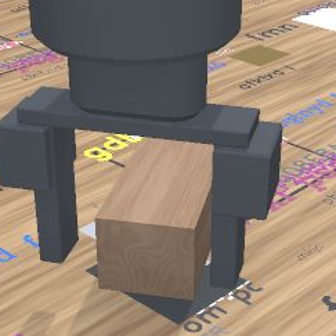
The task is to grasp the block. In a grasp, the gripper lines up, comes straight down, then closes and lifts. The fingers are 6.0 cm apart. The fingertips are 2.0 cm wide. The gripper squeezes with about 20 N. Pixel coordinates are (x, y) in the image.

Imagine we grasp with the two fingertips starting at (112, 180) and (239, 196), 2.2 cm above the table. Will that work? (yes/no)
yes
